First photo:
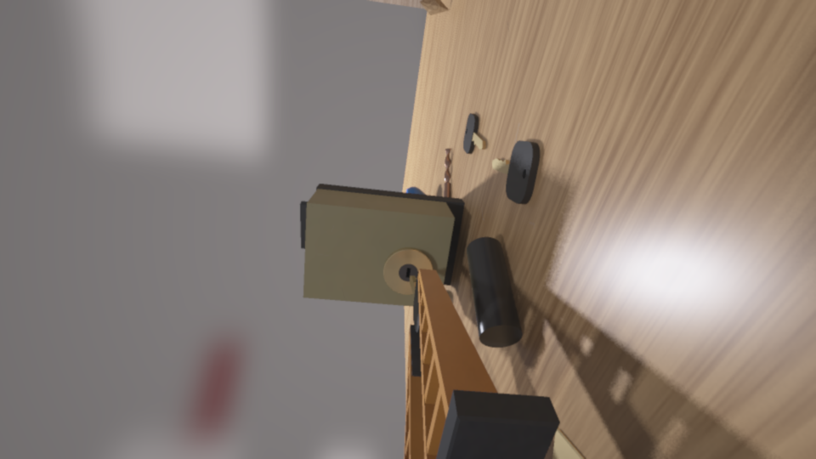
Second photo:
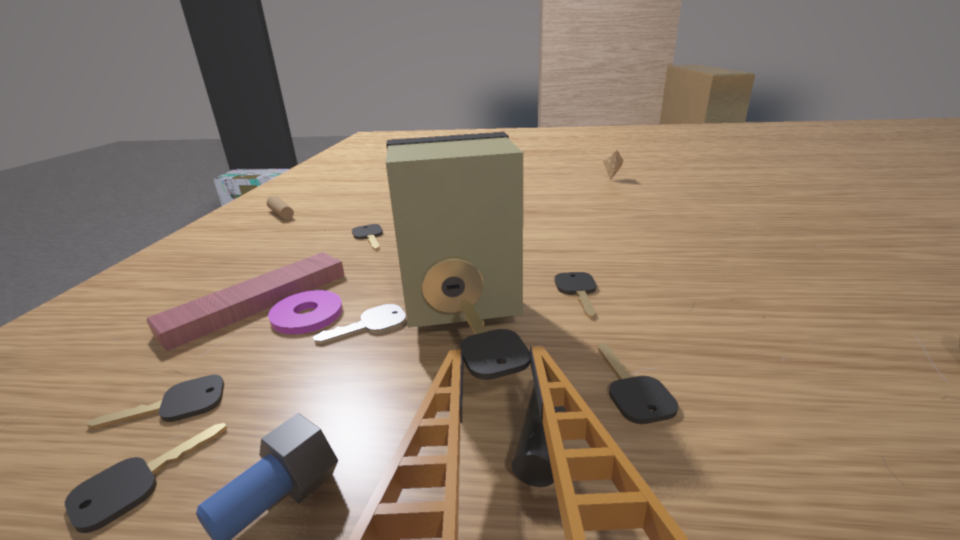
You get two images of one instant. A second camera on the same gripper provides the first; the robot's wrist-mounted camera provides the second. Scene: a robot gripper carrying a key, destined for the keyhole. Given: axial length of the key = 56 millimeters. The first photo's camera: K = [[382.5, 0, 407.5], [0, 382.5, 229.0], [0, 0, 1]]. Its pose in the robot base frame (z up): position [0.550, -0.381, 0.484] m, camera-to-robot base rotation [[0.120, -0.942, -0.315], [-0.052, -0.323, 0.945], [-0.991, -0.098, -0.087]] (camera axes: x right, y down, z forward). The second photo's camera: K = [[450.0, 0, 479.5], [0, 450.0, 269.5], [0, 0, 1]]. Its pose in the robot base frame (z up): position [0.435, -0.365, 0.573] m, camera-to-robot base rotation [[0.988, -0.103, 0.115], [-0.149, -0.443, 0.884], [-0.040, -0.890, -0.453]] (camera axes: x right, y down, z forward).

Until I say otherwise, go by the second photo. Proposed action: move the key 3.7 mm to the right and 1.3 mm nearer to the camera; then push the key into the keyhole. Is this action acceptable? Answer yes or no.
No. That move goes the wrong way. Swing the key's rear end 10° to the left and 3° nearer to the camera, pivoting on its tip. Shift the key 3.7 mm to the left and 1.3 mm nearer to the camera. Then guide it straight in.
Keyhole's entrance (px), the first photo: (408, 272)
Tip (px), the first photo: (411, 277)
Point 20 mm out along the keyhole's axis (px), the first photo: (410, 287)
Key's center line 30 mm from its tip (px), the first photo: (417, 292)
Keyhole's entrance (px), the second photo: (453, 286)
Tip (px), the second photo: (463, 301)
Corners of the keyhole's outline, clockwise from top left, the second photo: (446, 285), (459, 284), (459, 288), (446, 289)
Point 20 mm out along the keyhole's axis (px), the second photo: (457, 306)
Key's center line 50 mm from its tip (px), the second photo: (500, 363)
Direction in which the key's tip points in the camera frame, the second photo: [-0.33, -0.44, 0.84]
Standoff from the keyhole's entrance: 14.3 mm
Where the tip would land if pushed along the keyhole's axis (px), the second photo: (460, 287)
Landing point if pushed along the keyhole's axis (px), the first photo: (410, 267)
